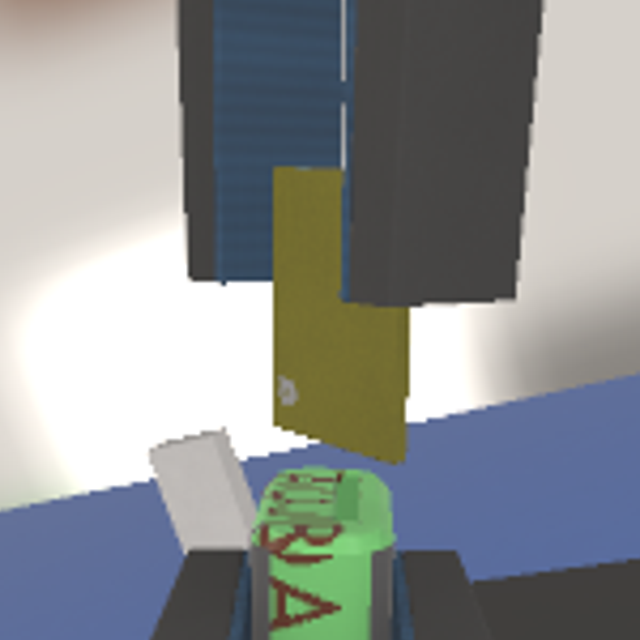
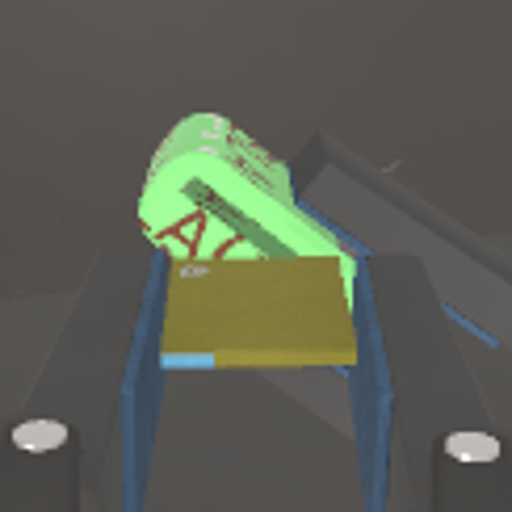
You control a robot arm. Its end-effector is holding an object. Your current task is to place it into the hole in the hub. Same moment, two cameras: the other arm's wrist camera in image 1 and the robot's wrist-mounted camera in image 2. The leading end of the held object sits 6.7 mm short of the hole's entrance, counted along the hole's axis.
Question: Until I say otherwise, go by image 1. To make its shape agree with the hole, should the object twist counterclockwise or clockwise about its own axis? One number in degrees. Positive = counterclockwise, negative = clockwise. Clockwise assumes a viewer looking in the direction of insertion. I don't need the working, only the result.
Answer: -38.7
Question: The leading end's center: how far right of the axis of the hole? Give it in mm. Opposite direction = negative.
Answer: -2
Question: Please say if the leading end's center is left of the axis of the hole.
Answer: Yes
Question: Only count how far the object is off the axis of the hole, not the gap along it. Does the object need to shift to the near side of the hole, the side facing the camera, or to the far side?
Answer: far
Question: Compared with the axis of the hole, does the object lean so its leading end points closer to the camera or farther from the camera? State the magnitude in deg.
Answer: 1.4 degrees farther
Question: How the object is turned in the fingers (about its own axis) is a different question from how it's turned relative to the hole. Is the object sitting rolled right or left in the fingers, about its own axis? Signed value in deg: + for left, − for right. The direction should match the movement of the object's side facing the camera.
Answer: -1.5
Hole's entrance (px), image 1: (347, 495)
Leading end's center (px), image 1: (336, 444)
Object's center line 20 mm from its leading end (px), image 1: (339, 277)
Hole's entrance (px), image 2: (254, 234)
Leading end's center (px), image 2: (255, 263)
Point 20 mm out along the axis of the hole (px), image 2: (253, 283)
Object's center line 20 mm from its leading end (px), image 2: (257, 319)
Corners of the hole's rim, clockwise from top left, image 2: (193, 176), (325, 275), (312, 290), (181, 192)
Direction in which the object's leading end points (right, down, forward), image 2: [0.01, -0.41, 0.91]
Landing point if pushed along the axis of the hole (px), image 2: (255, 248)
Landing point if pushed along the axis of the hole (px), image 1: (334, 497)
